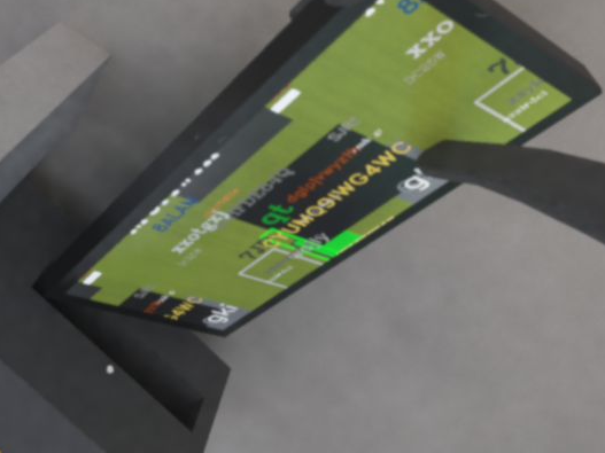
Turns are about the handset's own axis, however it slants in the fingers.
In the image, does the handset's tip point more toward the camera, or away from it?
away
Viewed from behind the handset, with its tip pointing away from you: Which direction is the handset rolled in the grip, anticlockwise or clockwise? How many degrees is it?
28 degrees anticlockwise
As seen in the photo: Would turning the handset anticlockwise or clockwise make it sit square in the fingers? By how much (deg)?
28 degrees clockwise
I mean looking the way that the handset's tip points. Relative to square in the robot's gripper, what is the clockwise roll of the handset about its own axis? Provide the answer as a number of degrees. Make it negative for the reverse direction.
-28
